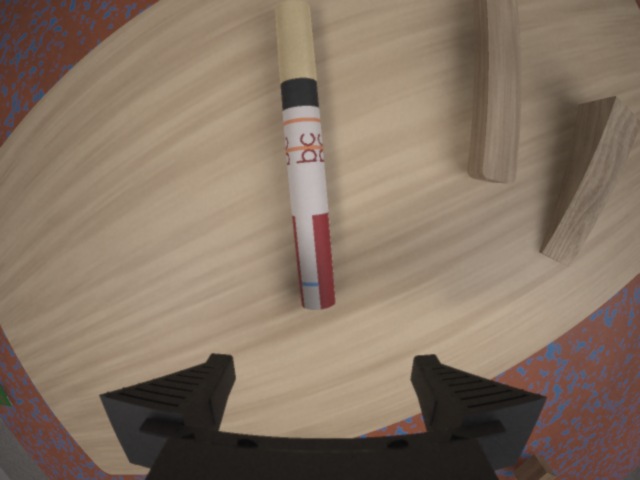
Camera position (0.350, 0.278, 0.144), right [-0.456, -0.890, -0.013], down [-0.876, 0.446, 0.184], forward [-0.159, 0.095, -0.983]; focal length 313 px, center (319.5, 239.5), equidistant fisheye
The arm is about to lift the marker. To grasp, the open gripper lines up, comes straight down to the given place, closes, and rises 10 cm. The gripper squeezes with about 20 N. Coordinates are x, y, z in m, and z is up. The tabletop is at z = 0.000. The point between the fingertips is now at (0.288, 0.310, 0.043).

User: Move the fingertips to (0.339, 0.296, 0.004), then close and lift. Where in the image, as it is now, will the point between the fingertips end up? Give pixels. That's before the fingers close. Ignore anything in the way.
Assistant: (299, 222)

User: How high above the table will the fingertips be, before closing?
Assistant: 0.004 m

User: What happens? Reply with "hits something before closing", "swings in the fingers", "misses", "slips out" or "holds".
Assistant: holds
